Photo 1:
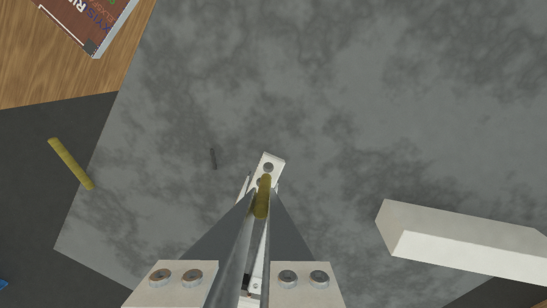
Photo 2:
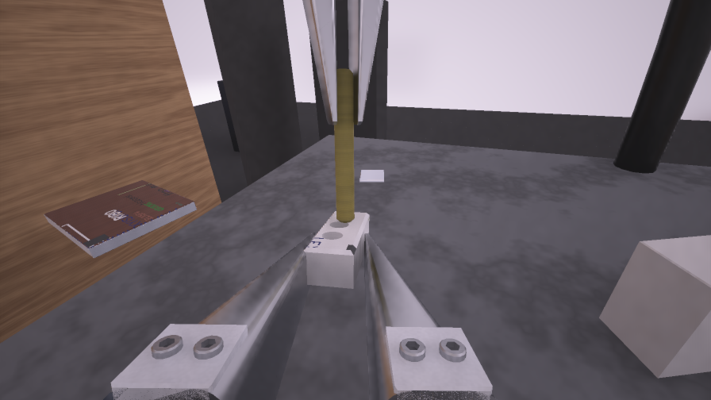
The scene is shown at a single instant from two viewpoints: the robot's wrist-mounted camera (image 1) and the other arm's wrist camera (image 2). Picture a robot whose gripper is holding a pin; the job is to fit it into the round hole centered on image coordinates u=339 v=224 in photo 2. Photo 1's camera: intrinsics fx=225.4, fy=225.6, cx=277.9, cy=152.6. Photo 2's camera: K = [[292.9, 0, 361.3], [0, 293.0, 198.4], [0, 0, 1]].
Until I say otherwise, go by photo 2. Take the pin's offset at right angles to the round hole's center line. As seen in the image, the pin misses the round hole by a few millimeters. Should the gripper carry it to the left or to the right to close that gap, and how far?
To the left, 3.5 mm
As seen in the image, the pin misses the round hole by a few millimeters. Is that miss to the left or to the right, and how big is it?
To the right, 3.5 mm
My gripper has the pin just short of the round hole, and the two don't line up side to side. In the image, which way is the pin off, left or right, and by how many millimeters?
Right, 3.5 mm
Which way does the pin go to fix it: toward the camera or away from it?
Toward the camera, 5.6 mm.
